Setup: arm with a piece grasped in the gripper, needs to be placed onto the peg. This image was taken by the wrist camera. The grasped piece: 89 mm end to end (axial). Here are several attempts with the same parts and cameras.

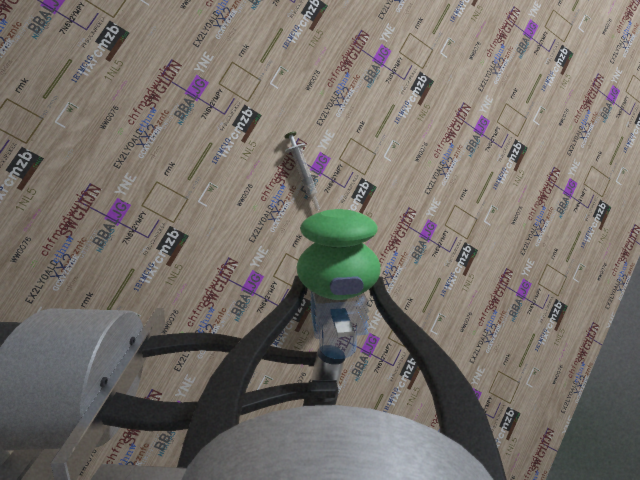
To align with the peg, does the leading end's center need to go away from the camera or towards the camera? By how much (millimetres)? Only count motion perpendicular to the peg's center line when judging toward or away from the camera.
Towards, 2.5 mm
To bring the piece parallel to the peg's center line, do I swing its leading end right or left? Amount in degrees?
Left, 11°
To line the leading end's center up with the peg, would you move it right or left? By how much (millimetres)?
Left, 2.9 mm
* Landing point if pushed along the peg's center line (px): (336, 353)

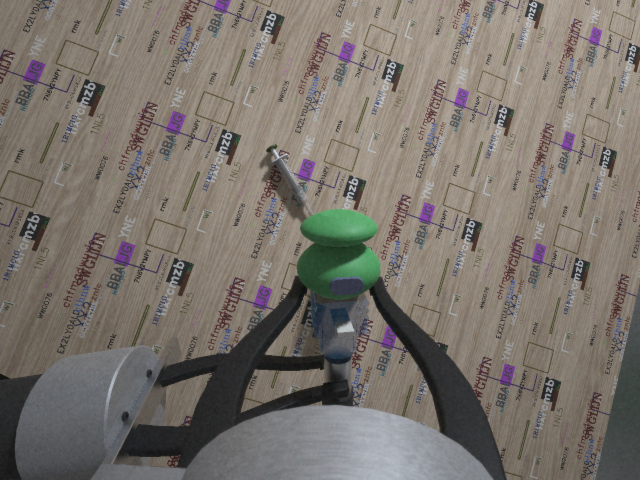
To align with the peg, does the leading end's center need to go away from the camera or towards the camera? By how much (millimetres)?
0.0 mm
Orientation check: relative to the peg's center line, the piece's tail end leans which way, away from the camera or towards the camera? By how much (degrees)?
0°
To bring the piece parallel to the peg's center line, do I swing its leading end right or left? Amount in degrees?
0°
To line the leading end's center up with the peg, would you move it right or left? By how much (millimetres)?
0.0 mm
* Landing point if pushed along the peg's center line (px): (337, 354)

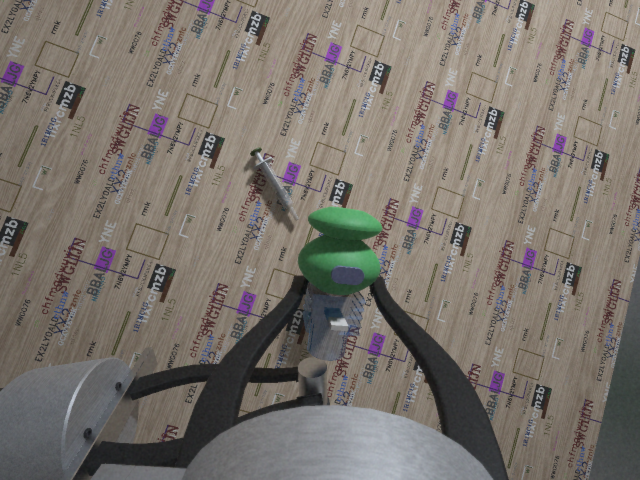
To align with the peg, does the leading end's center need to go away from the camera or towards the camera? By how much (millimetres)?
Towards, 1.0 mm
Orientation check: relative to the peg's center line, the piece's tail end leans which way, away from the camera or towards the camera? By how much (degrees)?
Away, 9°
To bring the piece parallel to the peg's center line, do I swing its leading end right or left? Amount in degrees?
Right, 9°
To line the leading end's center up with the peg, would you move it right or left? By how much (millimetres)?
Left, 8.5 mm
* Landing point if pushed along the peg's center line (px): (325, 365)
